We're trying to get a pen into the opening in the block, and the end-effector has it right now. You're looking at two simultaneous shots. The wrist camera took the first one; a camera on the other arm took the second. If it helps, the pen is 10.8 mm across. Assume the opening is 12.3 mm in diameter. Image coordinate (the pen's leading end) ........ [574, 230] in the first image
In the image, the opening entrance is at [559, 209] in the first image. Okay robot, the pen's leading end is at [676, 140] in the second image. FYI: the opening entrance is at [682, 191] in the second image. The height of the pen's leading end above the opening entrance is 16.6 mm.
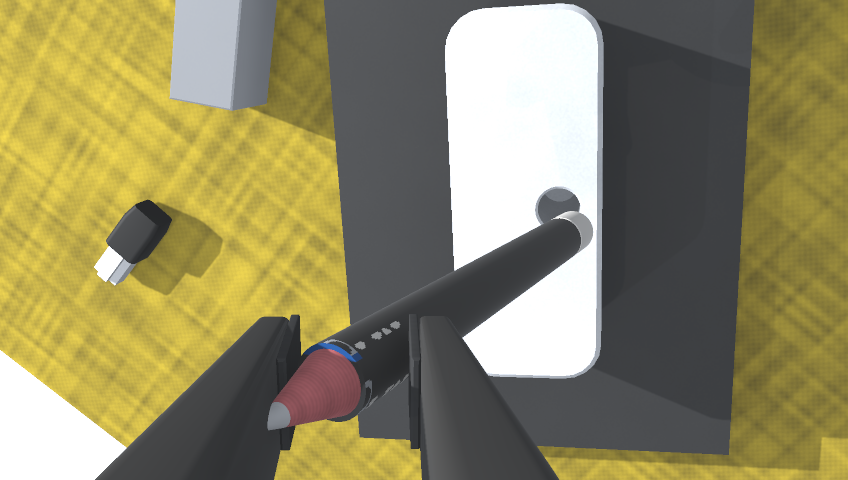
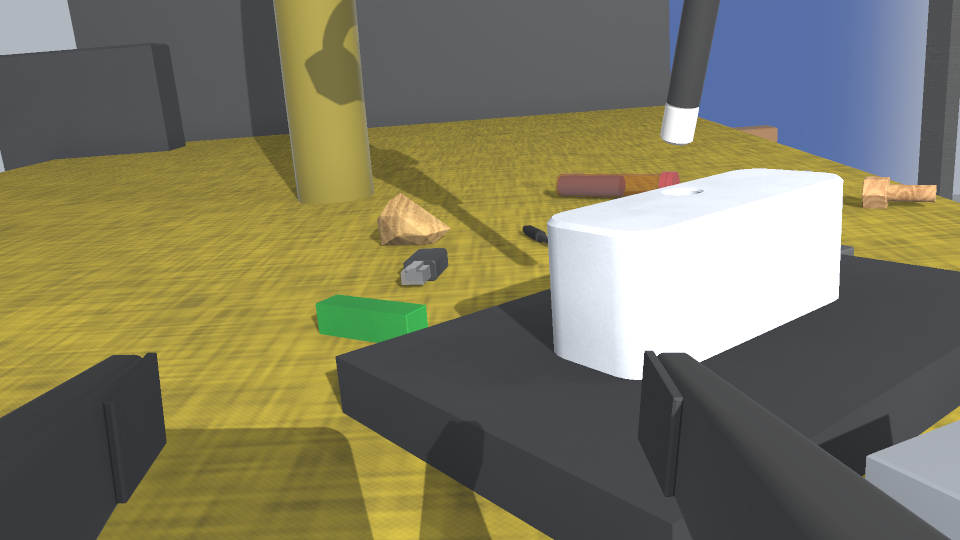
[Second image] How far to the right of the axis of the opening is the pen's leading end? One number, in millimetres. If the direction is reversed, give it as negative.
-2
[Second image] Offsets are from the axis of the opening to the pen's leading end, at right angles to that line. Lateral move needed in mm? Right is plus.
2 mm
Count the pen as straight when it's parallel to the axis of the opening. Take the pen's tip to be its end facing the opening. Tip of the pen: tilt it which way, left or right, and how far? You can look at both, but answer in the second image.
11° to the right
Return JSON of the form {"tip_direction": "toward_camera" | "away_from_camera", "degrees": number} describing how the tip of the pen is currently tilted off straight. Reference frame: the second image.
{"tip_direction": "away_from_camera", "degrees": 13}
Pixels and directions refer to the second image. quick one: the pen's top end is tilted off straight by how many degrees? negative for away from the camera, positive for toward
+13°
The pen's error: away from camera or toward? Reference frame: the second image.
Away from the camera.
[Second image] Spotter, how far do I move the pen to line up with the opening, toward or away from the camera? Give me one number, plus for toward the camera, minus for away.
+4 mm
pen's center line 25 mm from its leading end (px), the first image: [545, 248]
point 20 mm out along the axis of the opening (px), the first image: [558, 226]
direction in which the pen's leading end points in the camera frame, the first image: [0.45, -0.18, 0.87]
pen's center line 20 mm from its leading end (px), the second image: [686, 81]
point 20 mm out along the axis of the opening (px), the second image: [681, 131]
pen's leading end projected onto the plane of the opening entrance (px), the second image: [676, 189]
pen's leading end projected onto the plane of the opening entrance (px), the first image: [573, 216]
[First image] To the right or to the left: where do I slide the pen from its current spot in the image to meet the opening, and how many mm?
To the left, 4 mm
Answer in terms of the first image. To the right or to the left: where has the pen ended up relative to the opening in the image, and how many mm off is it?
To the right, 4 mm
